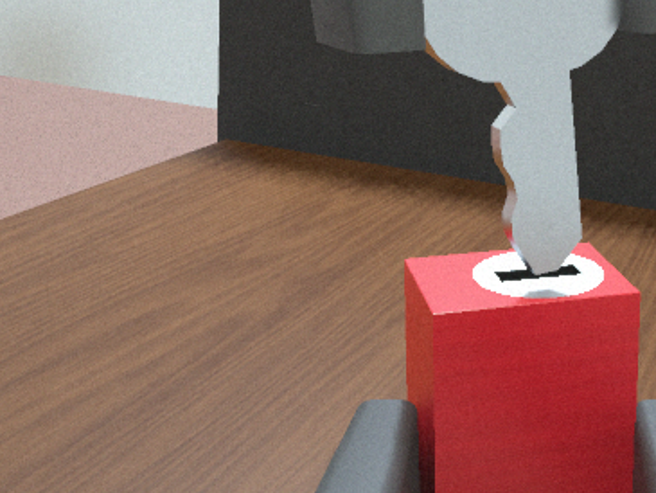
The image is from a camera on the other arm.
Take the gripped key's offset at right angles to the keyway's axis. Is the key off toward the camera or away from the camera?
toward the camera
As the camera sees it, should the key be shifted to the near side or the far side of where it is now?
the far side
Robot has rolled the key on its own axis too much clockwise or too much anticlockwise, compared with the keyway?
anticlockwise
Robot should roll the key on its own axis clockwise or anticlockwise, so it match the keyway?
clockwise
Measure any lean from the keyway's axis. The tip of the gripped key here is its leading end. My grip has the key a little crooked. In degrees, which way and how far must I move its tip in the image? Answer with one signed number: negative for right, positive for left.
5.2°
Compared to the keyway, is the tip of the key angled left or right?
Right.
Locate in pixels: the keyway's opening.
(538, 273)
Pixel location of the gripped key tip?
(542, 268)
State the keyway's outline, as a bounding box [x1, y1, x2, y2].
[493, 264, 583, 282]
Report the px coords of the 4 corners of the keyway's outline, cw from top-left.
(493, 272), (573, 264), (583, 274), (501, 282)
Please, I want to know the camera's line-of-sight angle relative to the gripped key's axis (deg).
70.1
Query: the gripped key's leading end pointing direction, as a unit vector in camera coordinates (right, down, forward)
[0.08, 0.97, 0.23]
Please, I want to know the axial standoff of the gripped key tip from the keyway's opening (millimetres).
2.0
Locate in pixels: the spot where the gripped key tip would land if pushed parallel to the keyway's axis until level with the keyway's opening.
(542, 286)
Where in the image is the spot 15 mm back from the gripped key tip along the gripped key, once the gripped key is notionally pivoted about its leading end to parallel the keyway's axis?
(543, 135)
